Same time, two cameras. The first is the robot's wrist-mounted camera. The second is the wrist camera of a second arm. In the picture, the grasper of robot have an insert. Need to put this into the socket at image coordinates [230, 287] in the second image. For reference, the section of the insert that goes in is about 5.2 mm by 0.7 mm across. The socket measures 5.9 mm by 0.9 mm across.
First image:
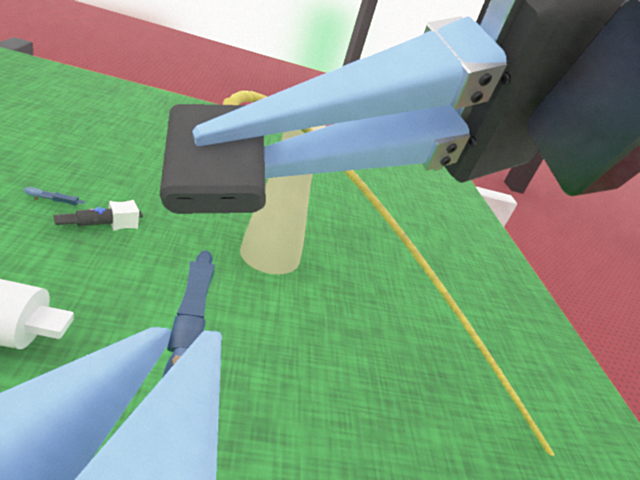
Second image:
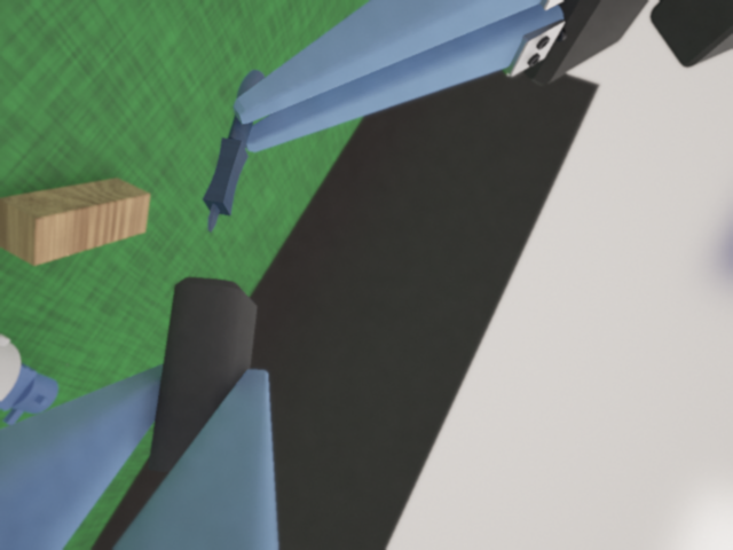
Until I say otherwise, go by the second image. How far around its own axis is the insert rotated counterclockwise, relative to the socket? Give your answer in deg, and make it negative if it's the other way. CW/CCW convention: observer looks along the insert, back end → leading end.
-6
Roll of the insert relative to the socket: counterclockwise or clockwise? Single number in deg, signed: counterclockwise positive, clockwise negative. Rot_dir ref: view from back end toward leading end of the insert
-6
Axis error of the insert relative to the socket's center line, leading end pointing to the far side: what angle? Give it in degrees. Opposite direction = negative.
-5
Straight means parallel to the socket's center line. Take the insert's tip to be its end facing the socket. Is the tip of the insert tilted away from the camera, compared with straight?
No
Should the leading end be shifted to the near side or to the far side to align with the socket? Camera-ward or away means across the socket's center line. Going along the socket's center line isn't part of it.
Near side
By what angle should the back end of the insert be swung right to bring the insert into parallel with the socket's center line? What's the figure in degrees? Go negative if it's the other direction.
-8
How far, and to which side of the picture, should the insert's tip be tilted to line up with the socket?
8° to the right
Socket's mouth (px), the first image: x=228, y=198
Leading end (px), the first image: x=206, y=250
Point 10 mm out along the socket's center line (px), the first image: x=227, y=223
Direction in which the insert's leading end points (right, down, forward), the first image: [0.02, -0.78, 0.63]
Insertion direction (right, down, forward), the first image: [-0.09, -0.85, 0.52]
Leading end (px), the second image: x=209, y=231
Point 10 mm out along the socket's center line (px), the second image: x=235, y=246
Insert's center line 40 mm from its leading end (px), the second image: x=249, y=101
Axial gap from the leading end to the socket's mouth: 15 mm
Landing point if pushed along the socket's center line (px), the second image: x=201, y=289
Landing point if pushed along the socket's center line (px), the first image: x=208, y=212
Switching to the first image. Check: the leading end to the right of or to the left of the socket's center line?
Left
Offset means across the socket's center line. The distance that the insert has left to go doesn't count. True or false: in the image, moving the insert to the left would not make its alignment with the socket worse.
False
